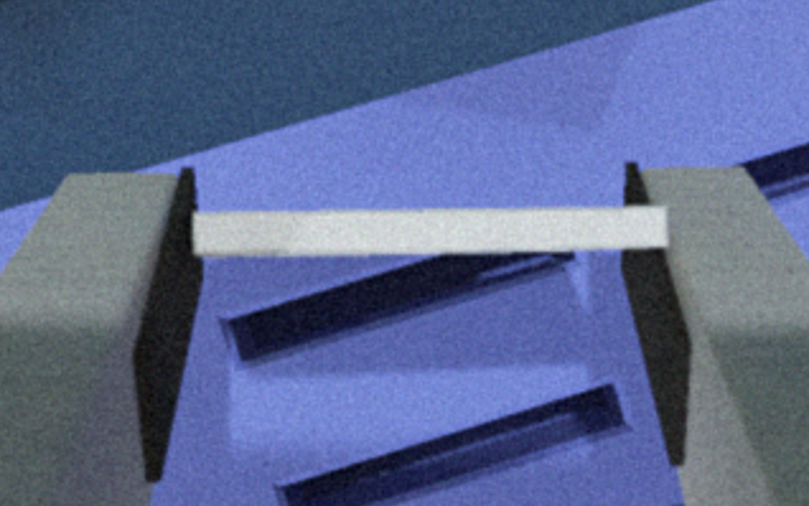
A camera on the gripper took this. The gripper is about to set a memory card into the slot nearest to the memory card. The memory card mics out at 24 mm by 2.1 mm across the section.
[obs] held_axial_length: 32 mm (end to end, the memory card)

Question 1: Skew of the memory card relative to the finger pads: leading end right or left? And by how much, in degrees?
left, 5.6°
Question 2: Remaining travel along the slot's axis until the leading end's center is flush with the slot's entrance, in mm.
Unclear from nearly end-on: about 0 to 14 mm. A look from the side would settle it.
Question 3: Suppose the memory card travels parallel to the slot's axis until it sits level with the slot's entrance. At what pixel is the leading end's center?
[387, 237]
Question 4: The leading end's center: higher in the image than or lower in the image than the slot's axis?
higher
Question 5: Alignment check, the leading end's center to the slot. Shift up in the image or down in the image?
down
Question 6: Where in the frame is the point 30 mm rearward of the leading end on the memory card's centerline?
[433, 230]
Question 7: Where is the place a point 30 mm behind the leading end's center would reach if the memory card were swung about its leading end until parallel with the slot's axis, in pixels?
[377, 250]
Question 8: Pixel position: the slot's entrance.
[403, 289]
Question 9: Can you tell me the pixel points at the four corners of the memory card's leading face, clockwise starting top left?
[204, 226], [559, 221], [560, 251], [205, 257]
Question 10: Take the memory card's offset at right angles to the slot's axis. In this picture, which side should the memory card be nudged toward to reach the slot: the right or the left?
It should be nudged toward the right.
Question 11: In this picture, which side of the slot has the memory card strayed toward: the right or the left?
It has strayed toward the left.
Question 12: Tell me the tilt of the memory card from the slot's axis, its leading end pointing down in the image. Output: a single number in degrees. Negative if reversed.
1.9
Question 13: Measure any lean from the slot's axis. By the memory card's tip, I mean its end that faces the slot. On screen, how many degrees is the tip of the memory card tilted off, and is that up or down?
1.9°, down
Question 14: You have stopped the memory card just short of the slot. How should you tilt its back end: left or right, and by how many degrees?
Left, 5.6°
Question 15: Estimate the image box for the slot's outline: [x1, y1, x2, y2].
[226, 217, 577, 363]
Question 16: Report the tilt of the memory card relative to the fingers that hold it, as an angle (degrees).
26.7°
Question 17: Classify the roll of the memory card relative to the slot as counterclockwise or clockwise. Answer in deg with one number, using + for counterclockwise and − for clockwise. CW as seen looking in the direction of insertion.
-16.0
